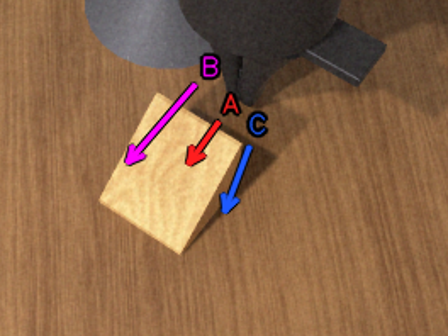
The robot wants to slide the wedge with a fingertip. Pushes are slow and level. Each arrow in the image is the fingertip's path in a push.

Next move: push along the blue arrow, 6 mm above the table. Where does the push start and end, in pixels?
From [249, 147] to [225, 210]

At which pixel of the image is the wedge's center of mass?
[177, 170]

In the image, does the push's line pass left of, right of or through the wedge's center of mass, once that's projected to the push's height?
Right of it

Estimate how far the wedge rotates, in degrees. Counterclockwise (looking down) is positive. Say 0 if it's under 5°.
-45
